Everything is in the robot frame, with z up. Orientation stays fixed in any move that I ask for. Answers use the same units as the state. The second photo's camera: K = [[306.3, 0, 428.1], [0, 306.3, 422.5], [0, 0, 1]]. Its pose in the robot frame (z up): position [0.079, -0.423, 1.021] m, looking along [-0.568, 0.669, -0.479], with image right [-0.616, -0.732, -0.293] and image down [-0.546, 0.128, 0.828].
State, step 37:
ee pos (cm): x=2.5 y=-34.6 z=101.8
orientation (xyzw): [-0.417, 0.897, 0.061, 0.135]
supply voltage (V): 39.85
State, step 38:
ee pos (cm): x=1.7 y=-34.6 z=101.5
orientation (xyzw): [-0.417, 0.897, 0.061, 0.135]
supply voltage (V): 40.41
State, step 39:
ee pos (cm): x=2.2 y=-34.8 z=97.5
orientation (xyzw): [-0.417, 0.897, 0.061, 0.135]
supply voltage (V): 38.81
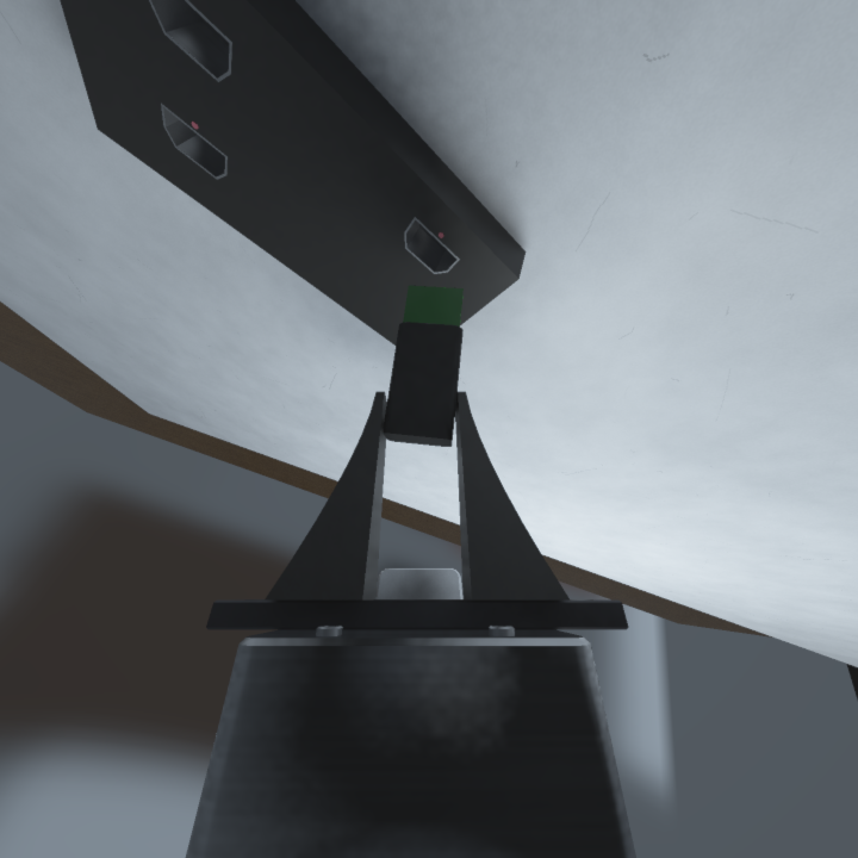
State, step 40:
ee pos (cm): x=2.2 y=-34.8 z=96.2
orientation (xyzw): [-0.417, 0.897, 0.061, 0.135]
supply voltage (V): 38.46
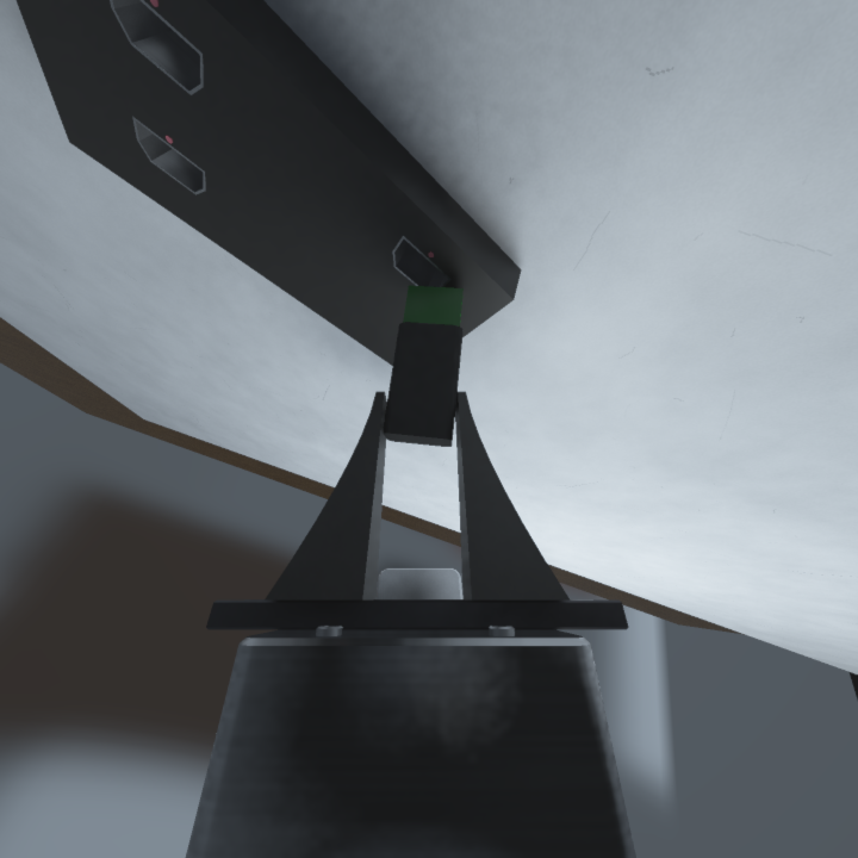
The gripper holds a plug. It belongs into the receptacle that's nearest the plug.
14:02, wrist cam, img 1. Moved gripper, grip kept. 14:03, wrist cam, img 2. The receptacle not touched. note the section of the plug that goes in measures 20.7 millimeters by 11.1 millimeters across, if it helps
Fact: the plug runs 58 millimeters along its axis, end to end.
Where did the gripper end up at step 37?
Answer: x=2.5 y=-34.6 z=101.8

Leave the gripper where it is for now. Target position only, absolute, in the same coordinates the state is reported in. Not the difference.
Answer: x=2.2 y=-34.8 z=96.2

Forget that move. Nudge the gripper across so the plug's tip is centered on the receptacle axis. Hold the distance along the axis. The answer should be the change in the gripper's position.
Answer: x=1.1 y=0.2 z=0.0

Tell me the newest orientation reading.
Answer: [-0.417, 0.897, 0.061, 0.135]
